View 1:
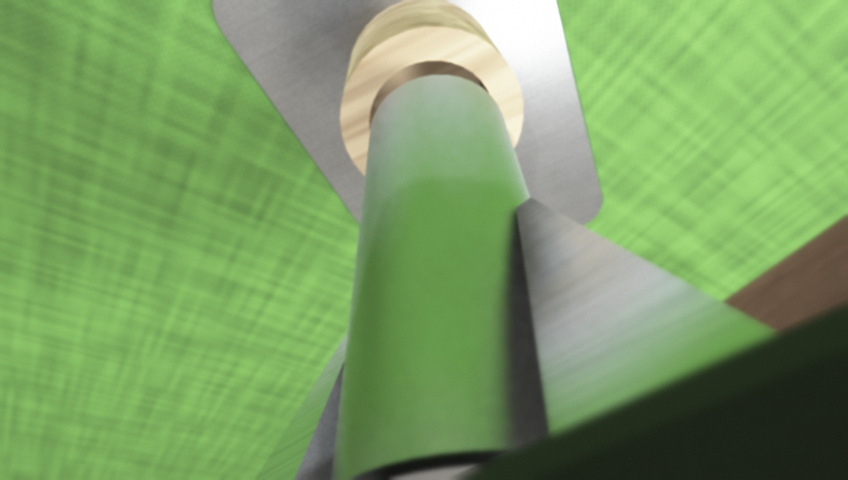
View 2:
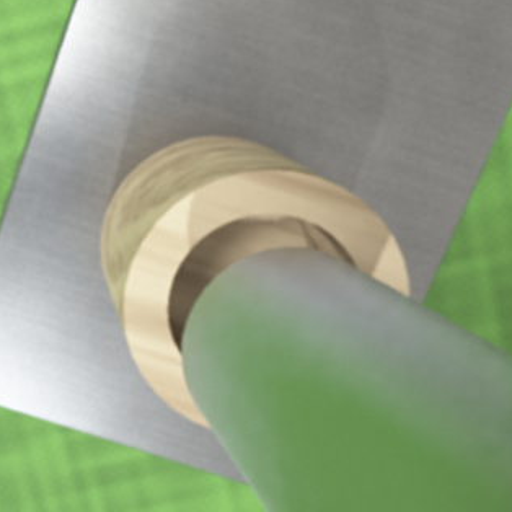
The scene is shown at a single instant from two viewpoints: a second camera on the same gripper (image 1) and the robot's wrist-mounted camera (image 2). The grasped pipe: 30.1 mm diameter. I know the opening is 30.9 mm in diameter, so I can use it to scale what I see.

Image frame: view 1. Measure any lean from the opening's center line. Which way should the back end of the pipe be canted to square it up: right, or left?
It should be canted right.
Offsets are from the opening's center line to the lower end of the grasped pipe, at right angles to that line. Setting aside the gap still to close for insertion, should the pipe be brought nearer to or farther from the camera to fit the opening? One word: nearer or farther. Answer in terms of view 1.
farther
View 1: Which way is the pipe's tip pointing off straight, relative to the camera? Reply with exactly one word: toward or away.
toward
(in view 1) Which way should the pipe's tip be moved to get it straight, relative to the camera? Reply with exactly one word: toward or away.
away
